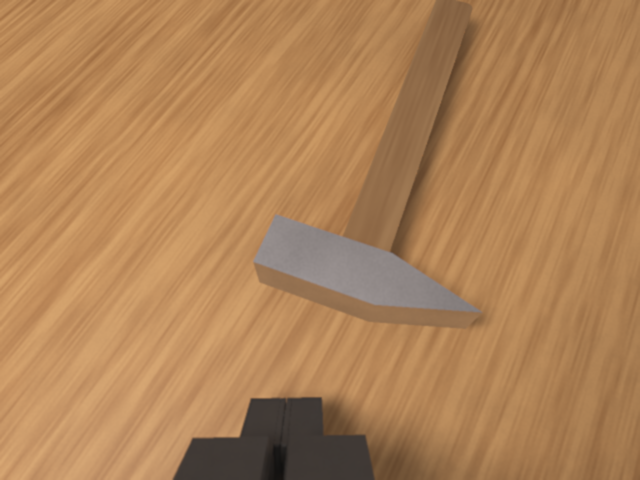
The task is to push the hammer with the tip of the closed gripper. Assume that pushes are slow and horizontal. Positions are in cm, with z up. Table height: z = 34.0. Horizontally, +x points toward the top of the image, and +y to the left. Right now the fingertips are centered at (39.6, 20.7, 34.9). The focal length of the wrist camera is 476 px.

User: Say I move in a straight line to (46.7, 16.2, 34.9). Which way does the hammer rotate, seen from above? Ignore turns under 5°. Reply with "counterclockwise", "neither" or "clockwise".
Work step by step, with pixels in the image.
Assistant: The push goes from (287, 430) to (404, 240).
In the image, it goes mostly up.
The center of mass is at (355, 256).
The push's line passes right of the center of mass.
Pushing up, right of the center of mass, turns it counterclockwise.
Answer: counterclockwise

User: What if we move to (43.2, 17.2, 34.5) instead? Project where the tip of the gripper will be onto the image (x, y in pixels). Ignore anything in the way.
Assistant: (385, 328)

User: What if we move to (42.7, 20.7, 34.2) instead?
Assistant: (290, 343)

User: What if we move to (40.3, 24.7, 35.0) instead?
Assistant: (172, 408)
